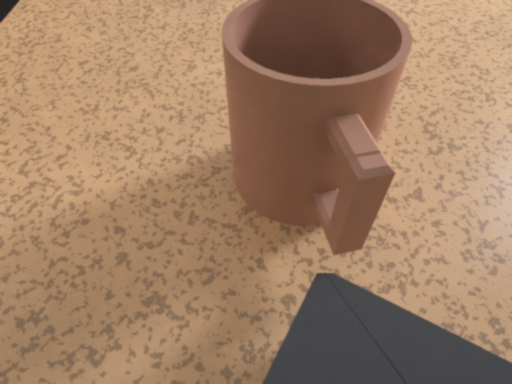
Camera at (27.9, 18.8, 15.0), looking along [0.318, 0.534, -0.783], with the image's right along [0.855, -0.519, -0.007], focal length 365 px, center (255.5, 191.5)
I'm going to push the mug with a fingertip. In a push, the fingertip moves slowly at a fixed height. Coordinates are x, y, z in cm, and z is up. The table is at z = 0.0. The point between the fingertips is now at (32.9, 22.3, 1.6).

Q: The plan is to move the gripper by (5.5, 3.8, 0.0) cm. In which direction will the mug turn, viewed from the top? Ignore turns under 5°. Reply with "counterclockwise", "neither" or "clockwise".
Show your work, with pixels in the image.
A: The push goes from (323, 293) to (365, 173).
In the image, it goes mostly up.
The center of mass is at (307, 131). Projected to the push's height, it's at (303, 159).
The push's line passes right of the center of mass.
Pushing up, right of the center of mass, turns it counterclockwise.
Answer: counterclockwise

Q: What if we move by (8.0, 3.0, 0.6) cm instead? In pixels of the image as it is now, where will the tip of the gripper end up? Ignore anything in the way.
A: (418, 154)
